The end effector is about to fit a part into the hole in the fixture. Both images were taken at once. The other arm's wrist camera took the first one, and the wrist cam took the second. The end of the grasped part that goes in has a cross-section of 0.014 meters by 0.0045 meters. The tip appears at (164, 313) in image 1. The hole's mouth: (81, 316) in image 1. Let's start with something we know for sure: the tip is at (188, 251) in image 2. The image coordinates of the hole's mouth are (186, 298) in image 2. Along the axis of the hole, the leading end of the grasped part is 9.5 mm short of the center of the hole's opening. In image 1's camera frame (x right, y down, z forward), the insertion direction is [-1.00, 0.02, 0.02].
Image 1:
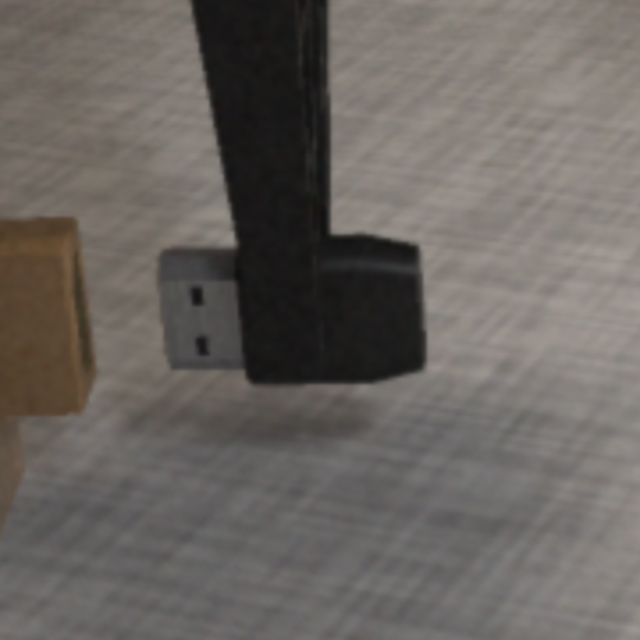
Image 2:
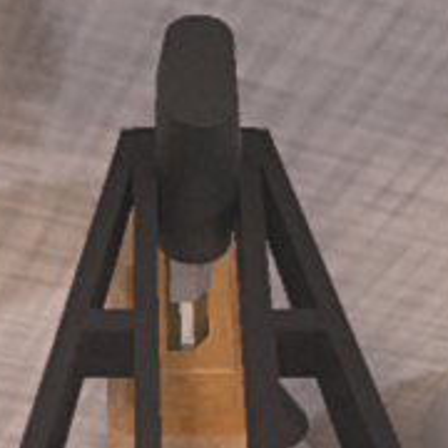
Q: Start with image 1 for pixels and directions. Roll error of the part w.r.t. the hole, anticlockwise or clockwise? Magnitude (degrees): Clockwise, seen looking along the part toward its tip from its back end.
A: 0°
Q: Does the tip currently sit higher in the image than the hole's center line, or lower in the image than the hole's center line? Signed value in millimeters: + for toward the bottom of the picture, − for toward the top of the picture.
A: 0
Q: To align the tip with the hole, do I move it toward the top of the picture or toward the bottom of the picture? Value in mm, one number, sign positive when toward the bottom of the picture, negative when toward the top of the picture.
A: 0
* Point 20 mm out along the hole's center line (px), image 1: (257, 312)
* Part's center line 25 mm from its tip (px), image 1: (384, 309)
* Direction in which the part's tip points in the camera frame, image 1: [-1.00, 0.02, 0.02]
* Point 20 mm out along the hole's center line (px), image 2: (192, 191)
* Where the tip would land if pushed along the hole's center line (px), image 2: (186, 299)
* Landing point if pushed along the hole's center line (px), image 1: (81, 314)
